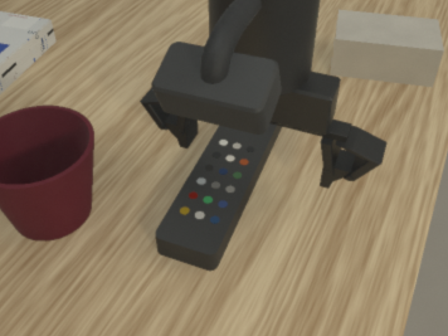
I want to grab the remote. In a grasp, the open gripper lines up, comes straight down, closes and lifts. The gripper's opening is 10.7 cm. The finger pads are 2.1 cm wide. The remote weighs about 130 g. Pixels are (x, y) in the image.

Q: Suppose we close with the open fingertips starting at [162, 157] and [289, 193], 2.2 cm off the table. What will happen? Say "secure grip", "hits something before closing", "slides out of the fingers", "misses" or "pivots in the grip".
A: misses
